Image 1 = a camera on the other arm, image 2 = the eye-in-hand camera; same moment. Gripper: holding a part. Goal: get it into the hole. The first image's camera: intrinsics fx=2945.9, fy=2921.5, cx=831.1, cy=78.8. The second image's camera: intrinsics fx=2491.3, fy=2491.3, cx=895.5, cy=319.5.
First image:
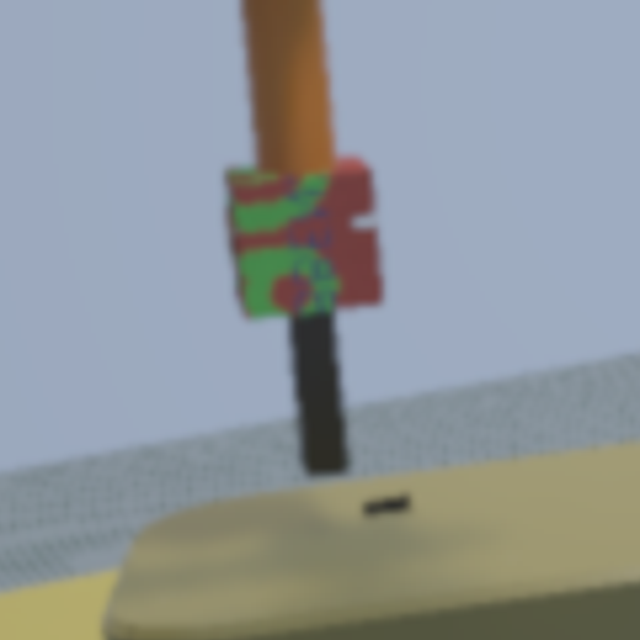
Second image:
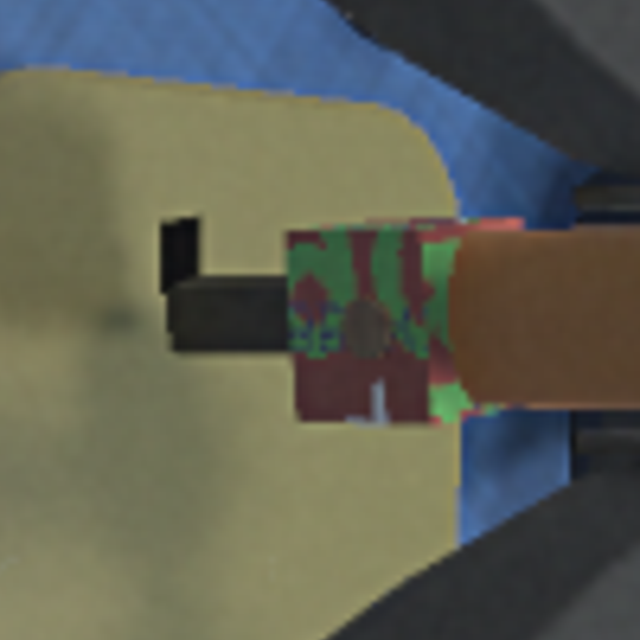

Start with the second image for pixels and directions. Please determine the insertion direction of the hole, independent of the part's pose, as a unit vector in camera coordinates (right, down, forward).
[-0.88, 0.00, 0.48]
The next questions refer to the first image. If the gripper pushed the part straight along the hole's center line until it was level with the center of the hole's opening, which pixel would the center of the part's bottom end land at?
(332, 524)
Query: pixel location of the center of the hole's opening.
(386, 505)
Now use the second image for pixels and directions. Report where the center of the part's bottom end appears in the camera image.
(183, 317)
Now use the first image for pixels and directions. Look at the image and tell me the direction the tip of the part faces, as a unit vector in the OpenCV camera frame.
[0.08, 0.99, 0.09]
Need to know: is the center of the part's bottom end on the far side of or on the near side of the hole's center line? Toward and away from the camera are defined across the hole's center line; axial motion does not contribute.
near side
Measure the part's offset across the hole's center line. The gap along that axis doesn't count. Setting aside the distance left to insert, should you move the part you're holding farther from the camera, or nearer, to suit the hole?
Farther
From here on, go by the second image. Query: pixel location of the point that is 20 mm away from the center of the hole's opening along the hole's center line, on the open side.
(434, 255)
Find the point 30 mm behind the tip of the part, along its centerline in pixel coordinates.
(600, 319)
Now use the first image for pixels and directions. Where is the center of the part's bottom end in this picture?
(325, 470)
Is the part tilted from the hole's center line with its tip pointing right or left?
left
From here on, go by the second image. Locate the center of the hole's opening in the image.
(181, 258)
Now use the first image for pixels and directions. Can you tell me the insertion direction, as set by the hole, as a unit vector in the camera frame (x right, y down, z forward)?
[0.11, 0.99, 0.10]
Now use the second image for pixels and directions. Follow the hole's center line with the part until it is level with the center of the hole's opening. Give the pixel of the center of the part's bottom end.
(135, 317)
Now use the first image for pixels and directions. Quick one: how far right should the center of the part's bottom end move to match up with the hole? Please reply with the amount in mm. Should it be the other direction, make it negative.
+4
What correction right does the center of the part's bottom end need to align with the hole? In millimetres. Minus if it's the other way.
+4
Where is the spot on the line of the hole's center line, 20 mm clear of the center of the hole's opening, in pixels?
(353, 236)
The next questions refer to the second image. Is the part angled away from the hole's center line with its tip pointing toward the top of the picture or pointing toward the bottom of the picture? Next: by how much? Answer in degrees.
up, 0.1 deg
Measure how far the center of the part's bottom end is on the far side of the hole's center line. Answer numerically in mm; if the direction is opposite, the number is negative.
-4
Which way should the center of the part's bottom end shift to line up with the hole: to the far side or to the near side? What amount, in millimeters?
far side, 4 mm
